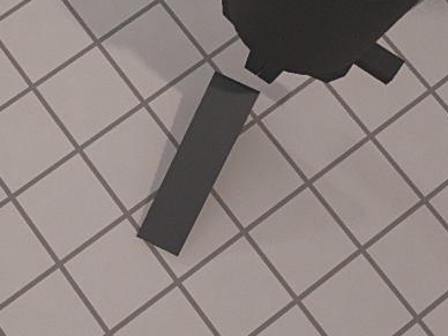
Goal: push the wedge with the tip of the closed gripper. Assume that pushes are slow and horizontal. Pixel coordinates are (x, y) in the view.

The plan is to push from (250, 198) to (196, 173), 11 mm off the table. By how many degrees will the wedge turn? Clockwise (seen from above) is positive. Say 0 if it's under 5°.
26
